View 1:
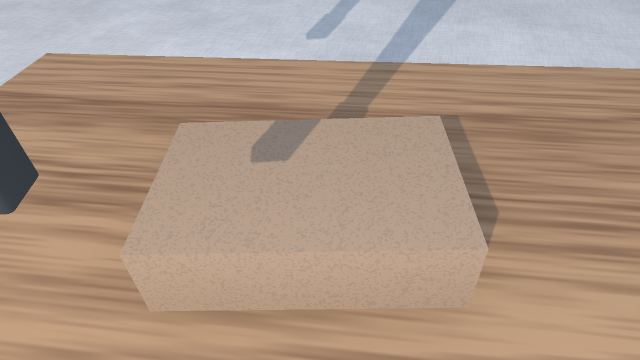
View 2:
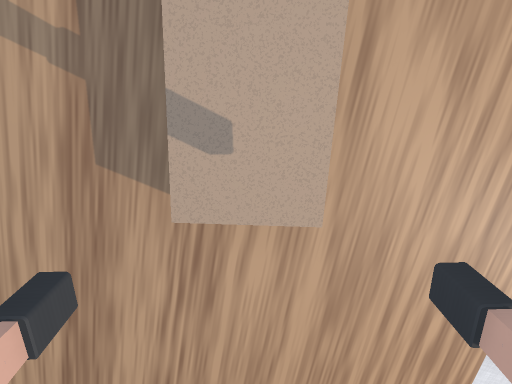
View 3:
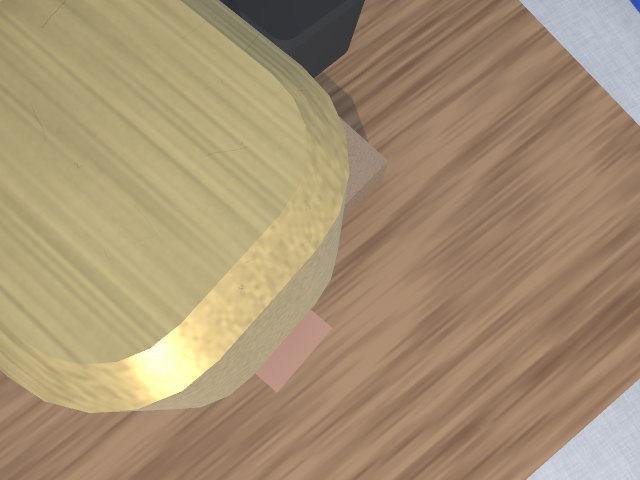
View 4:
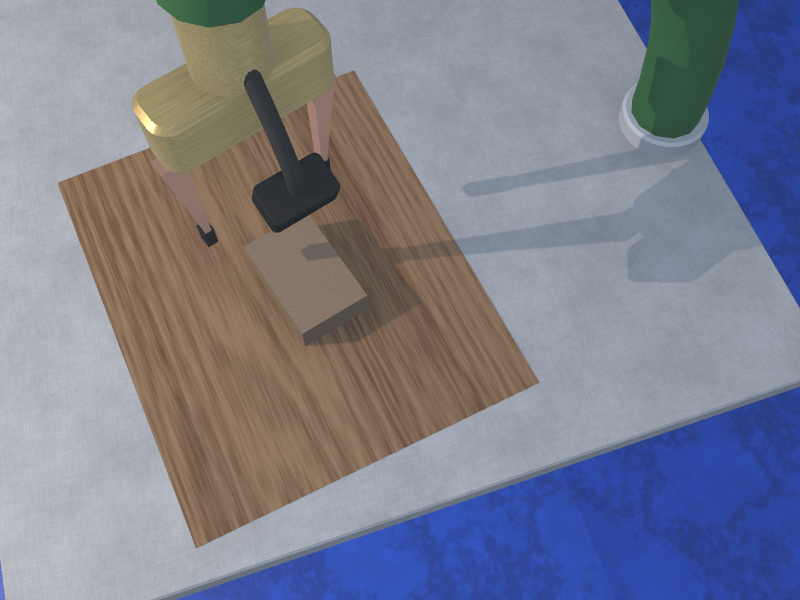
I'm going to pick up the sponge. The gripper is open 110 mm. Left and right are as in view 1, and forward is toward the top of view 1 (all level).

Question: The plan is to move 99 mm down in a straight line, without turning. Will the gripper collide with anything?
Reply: Yes
